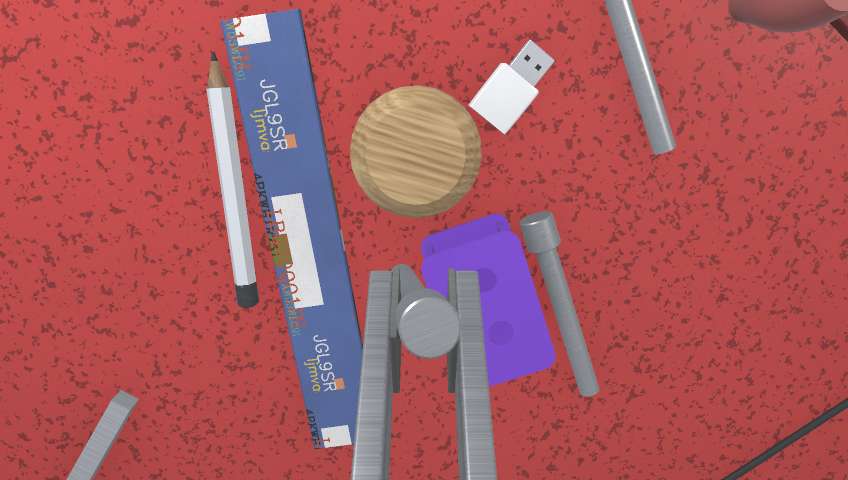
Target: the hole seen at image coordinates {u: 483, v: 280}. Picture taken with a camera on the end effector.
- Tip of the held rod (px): (401, 275)
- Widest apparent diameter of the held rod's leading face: 24 px
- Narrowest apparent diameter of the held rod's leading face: 23 px
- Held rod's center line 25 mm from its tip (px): (408, 287)
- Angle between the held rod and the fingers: 38.6°
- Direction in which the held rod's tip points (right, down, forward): [-0.11, -0.08, 0.99]
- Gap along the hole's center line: 8.0 mm
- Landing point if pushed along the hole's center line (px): (402, 268)
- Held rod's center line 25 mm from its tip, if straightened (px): (399, 302)
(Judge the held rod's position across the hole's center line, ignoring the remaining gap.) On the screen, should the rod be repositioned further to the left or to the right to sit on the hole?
It should be repositioned further to the right.
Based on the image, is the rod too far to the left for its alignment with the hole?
Yes
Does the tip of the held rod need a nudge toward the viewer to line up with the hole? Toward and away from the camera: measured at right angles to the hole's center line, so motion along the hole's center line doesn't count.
No
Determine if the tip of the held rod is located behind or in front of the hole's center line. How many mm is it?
In front, 8.4 mm
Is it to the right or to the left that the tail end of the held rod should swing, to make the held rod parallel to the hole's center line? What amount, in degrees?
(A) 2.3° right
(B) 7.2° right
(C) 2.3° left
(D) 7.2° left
D
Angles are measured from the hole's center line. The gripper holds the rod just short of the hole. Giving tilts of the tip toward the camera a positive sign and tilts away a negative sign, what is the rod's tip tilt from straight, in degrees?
-10.0°
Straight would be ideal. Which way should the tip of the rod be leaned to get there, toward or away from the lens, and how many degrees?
Toward the lens, 10.0°
